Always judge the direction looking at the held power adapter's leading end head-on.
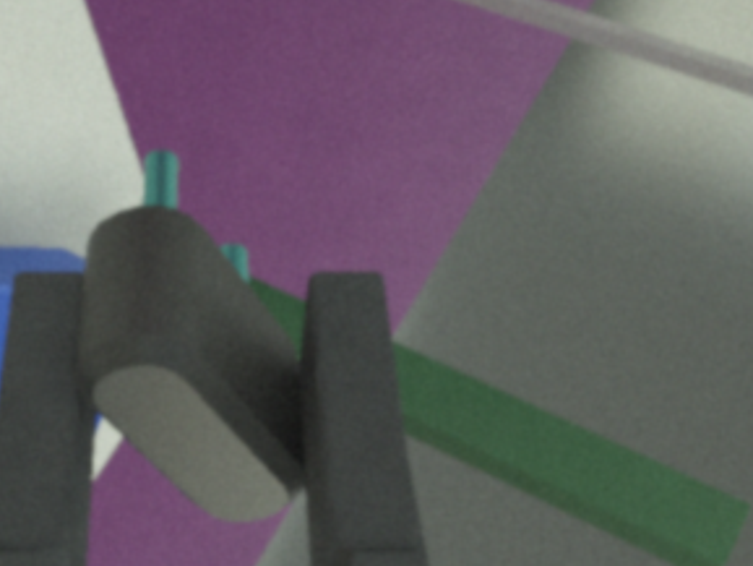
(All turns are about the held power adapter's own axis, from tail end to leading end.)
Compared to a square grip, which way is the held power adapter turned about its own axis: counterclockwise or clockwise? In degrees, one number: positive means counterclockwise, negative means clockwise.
-30
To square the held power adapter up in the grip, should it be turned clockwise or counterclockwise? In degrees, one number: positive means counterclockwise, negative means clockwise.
+30
